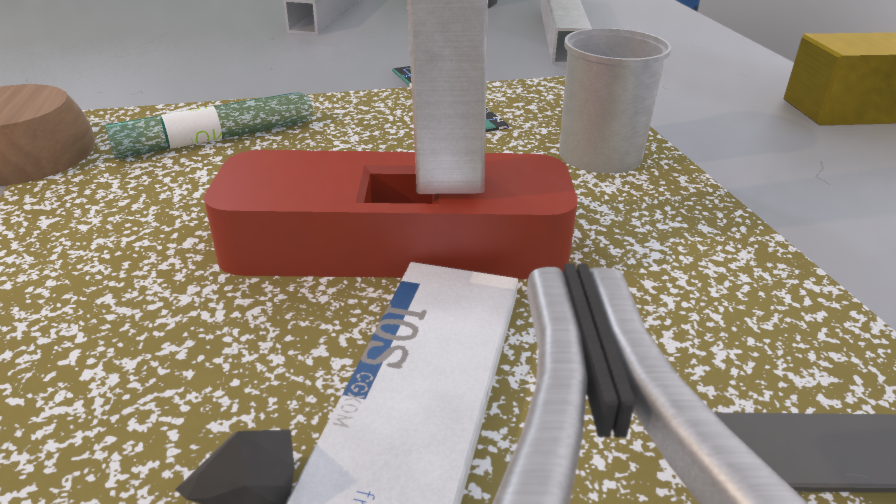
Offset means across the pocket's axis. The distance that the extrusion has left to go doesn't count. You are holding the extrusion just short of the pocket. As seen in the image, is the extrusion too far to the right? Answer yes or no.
Yes
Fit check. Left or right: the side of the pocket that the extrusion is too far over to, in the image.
Right
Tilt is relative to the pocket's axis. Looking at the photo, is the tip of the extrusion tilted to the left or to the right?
To the right.
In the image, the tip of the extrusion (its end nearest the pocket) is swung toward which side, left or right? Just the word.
right
